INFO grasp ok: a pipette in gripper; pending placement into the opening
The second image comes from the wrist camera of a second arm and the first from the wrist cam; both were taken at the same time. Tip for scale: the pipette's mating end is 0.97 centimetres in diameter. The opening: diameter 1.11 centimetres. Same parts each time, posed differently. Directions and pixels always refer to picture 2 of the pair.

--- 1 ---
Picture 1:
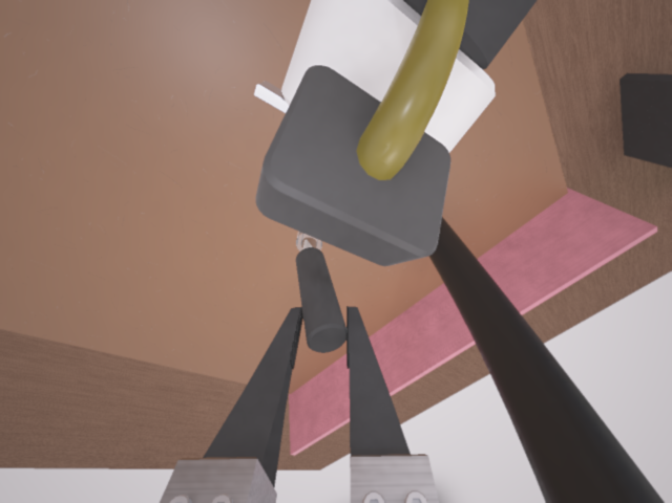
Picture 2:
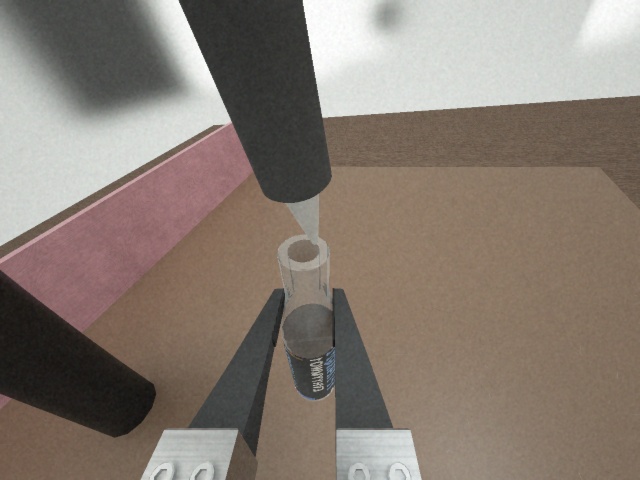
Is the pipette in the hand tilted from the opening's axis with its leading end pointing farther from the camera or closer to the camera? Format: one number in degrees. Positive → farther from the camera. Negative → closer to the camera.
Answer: 4.6
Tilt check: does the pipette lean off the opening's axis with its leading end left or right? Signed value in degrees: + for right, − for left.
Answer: 9.7
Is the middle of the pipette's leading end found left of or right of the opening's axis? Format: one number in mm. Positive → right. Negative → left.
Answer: 3.8
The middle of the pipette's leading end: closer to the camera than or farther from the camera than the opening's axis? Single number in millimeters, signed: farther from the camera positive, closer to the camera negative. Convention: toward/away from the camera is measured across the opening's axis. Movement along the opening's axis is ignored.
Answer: -8.6

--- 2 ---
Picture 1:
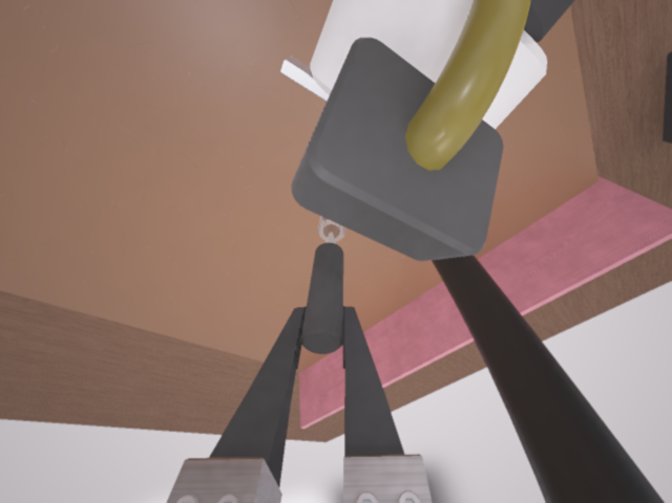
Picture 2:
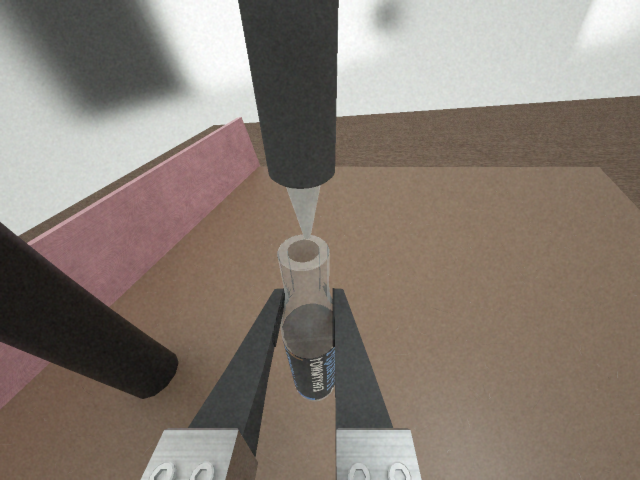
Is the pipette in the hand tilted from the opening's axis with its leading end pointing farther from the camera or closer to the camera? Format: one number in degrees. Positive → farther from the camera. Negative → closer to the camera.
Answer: 0.0
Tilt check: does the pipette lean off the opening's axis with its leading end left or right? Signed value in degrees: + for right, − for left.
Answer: 0.0
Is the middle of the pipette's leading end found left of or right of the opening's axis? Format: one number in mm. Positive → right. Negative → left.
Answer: 1.6
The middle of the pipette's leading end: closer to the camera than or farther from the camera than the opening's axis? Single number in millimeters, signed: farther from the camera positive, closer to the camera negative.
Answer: -5.2

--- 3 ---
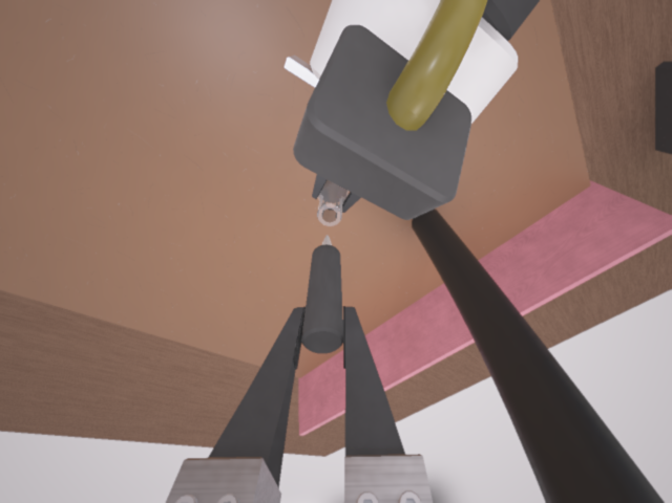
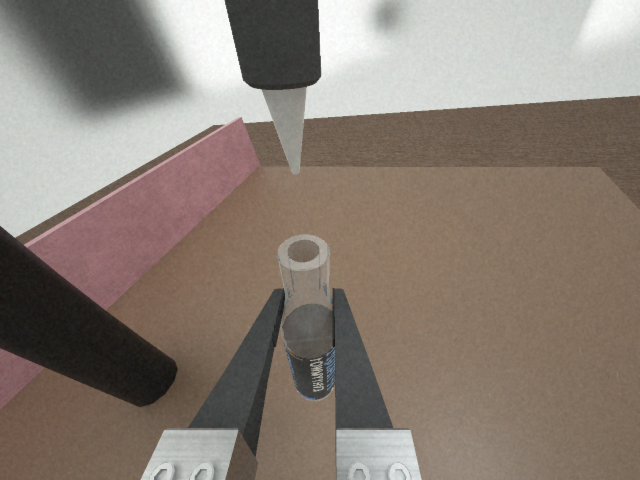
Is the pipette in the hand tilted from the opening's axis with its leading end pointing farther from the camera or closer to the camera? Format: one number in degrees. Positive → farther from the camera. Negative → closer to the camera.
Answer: 0.7
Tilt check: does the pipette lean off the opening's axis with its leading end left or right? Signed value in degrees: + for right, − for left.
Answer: 2.1
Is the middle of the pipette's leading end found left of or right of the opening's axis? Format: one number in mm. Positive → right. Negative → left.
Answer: -0.1
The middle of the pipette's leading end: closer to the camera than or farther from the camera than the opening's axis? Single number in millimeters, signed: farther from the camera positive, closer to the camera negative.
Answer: 0.0
